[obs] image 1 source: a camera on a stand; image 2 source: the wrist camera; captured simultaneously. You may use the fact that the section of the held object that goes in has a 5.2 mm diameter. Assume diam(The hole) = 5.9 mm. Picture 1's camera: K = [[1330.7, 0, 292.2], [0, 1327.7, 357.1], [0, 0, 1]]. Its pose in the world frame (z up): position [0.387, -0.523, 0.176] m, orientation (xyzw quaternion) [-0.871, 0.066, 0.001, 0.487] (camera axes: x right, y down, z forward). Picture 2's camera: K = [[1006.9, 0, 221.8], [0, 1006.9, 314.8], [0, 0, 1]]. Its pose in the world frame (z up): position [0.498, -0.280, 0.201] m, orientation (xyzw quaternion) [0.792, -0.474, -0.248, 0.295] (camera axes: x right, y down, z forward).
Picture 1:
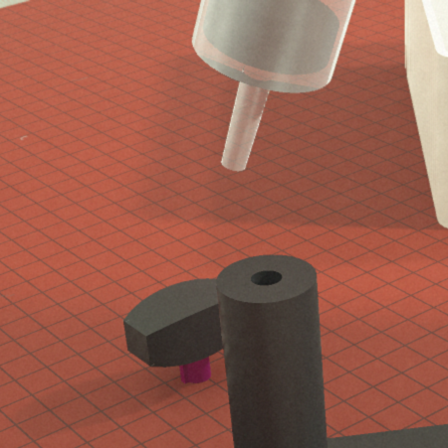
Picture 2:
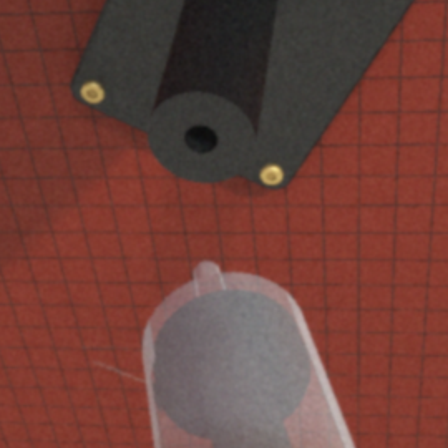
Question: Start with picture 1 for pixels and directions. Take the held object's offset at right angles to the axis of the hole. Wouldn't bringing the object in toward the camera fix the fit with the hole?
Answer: No
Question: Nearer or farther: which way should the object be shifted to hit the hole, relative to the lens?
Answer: Farther
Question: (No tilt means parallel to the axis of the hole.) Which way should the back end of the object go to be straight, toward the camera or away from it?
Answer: Away from the camera, by 7°.
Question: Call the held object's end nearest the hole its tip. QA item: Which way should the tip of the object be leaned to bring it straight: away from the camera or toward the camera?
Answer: The tip should be leaned 7° toward the camera.
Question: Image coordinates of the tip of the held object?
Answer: [233, 164]
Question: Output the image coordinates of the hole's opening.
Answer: [266, 277]
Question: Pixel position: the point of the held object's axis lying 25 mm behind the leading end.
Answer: [269, 31]
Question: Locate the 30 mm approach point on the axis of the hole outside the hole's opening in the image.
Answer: [253, 126]
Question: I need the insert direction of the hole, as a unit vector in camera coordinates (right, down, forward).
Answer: [0.07, 0.85, 0.53]
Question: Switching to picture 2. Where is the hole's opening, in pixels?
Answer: [201, 139]
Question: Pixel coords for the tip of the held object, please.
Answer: [206, 272]
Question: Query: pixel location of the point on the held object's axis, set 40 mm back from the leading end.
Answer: [247, 430]
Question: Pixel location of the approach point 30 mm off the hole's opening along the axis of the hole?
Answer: [175, 254]
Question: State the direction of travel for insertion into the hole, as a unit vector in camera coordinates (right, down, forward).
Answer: [0.11, -0.70, 0.70]
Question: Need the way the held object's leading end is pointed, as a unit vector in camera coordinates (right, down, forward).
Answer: [-0.14, -0.53, 0.84]
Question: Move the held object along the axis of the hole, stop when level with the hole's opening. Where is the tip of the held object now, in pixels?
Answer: [224, 172]
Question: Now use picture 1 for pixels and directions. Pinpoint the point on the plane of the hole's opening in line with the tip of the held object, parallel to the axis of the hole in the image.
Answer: [246, 297]
